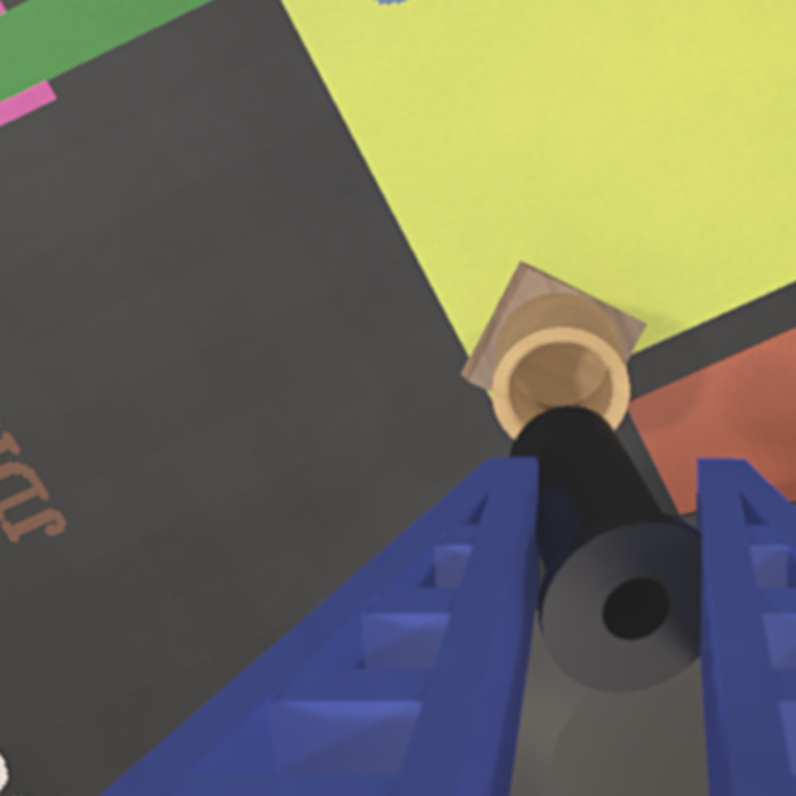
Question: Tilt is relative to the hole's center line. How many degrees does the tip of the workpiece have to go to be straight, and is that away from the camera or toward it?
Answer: 2°, away from the camera

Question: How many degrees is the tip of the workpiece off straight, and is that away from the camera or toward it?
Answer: 2°, toward the camera

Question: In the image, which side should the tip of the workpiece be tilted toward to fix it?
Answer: Right
